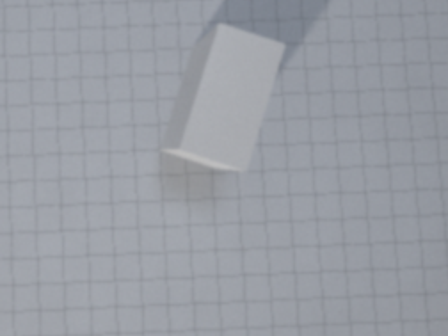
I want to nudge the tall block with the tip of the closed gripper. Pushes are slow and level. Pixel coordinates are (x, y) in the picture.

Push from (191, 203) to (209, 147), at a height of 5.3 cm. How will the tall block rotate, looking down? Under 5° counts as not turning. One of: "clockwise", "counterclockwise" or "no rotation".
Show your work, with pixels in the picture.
In the picture, it goes mostly up.
The center of mass is at (216, 102). Projected to the push's height, it's at (224, 99).
The push's line passes through the center of mass.
Pushing up, through the center of mass, slides it with almost no turn.
Answer: no rotation
